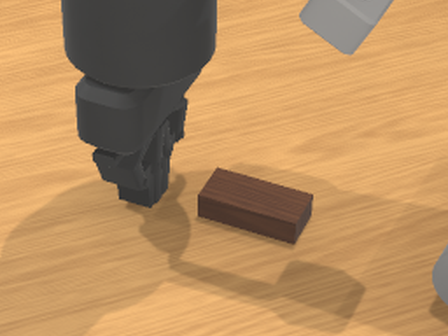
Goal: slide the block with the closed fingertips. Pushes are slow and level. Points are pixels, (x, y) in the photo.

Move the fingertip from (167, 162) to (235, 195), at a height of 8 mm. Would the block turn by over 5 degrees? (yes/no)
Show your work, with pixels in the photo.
In the photo, it goes mostly right.
The center of mass is at (255, 205).
The push's line passes through the center of mass.
Pushing right, through the center of mass, slides it with almost no turn.
Answer: no
